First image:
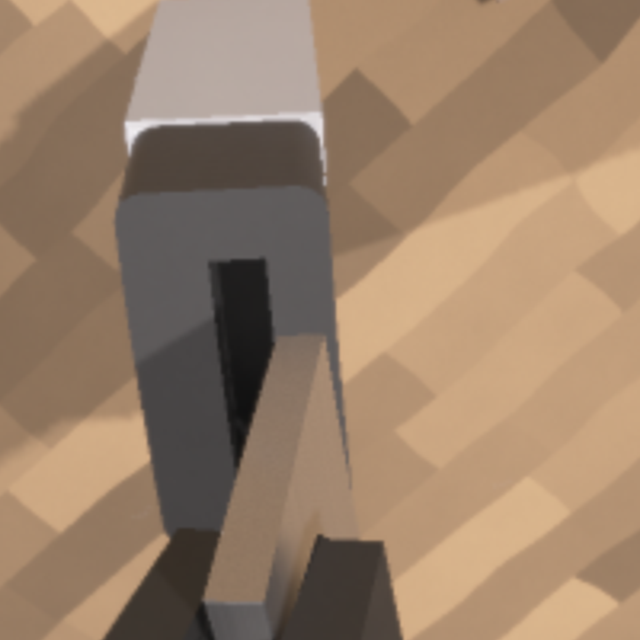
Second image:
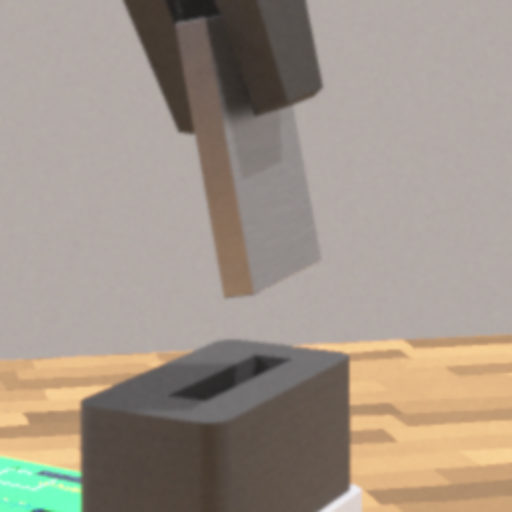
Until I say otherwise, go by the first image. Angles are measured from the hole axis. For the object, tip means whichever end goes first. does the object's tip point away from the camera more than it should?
no
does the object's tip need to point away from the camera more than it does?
yes
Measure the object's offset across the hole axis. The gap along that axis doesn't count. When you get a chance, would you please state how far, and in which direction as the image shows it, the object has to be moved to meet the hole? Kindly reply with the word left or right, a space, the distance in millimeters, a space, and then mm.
left 8.8 mm
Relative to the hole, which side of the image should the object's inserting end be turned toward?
Left
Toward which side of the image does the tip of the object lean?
Right
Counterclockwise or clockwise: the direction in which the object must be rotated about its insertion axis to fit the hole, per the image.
clockwise
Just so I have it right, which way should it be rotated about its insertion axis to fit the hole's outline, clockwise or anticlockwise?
Clockwise
